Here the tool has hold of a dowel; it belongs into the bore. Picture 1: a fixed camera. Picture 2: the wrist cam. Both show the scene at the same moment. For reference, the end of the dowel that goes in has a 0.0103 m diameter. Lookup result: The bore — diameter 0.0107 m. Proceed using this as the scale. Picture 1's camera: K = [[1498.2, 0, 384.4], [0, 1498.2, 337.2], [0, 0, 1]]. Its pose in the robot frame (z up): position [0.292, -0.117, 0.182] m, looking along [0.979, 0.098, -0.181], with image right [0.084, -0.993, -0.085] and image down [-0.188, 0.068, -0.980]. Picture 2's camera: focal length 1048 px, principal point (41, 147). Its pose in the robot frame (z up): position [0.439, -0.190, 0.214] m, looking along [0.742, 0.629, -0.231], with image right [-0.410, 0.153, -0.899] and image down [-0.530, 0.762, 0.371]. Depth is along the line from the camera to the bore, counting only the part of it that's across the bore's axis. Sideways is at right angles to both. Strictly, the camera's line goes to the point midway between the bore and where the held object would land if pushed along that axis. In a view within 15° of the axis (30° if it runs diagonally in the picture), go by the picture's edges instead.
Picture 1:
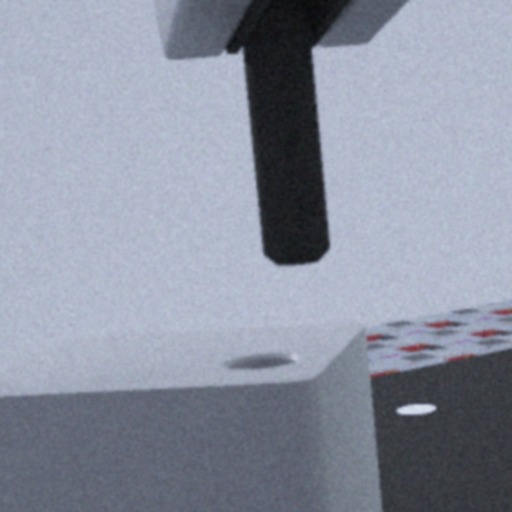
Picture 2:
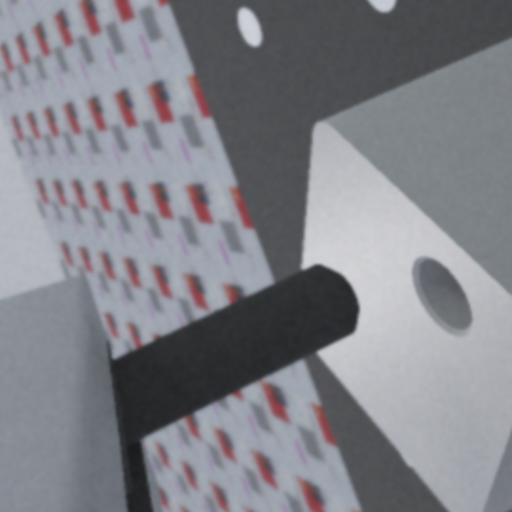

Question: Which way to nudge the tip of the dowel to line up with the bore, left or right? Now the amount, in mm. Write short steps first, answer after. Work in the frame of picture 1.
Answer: Leading end at (297, 262), bore at (261, 361)
Gap along the axis ≈ 14.3 mm
Pushed straight in, it lands at (306, 354)
Its miss has a component of 45.6 px right
Scale that way ≈ 6.56 px/mm
Offset = 45.6 / 6.56 = 7.0 mm
Final answer: left, 7.0 mm
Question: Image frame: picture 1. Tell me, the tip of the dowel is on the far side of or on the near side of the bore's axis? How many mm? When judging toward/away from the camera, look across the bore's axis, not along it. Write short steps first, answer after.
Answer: Picture 1: leading end at (297, 262), bore at (261, 361)
Picture 2: leading end at (344, 293), bore at (441, 296)
Let g be the gap along the axis, d the offset away from picture 1's camera, and s the offset to the right in picture 1
s ≈ 6.9 mm
In picture 1 it looks 14.3 mm out along the axis: 0.98 g + 0.19 d = 14.3
In picture 2 it looks -5.8 mm across the axis (down is positive): -0.74 d - 0.67 s = -5.8
Solving: g = 14.3 mm, d = 1.6 mm
Final answer: far side, 1.6 mm
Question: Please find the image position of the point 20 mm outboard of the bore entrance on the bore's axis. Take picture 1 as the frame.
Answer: (248, 230)
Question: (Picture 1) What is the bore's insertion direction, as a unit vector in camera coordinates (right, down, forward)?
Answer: [0.09, 0.98, 0.18]
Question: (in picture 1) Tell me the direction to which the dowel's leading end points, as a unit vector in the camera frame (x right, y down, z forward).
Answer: [0.09, 0.98, 0.18]
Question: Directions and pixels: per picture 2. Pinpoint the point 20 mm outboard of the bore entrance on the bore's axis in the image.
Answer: (319, 356)
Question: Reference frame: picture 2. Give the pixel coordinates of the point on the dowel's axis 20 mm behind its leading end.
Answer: (213, 356)
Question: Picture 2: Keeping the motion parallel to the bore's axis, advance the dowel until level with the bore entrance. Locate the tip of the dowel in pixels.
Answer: (432, 251)
